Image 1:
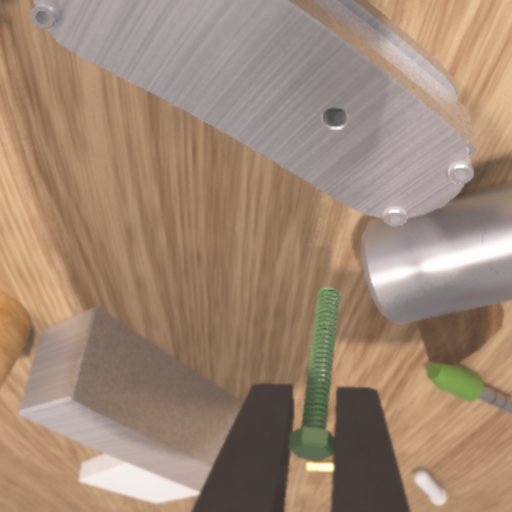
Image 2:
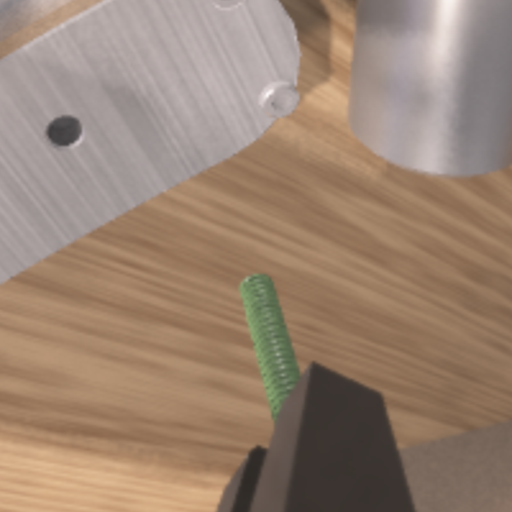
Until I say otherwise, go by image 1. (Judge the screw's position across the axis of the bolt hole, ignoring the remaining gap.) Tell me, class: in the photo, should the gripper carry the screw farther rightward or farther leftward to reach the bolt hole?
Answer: It should carry it farther leftward.
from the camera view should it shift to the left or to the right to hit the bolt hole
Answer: to the left
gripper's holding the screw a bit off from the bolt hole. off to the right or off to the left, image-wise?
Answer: to the right
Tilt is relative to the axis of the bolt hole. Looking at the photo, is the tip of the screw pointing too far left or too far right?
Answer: It's pointing too far right.
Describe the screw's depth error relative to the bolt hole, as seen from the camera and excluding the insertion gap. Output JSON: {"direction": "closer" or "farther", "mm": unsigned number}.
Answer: {"direction": "farther", "mm": 19.9}
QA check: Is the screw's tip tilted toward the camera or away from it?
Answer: The tip is tilted 4° away from the camera.
